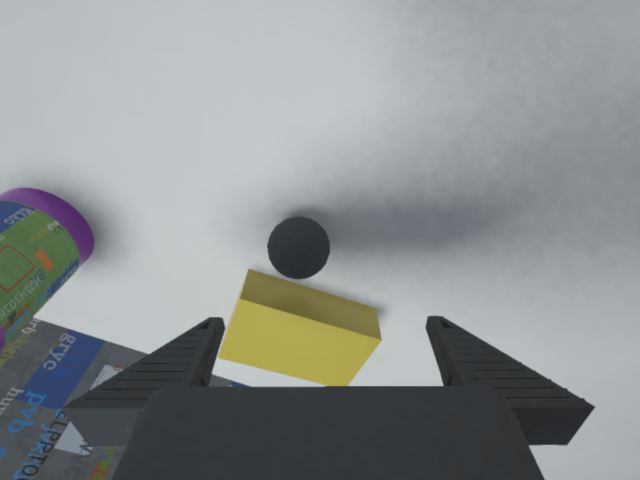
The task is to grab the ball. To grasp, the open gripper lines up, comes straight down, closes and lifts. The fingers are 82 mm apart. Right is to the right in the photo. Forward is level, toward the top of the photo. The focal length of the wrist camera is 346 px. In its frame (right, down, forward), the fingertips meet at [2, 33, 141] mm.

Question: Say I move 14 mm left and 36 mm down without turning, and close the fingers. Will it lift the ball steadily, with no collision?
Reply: No

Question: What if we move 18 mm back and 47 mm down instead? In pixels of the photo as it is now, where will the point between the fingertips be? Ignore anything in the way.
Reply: [324, 281]

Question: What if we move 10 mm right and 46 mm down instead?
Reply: [342, 255]

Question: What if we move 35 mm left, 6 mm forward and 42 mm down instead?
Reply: [255, 249]
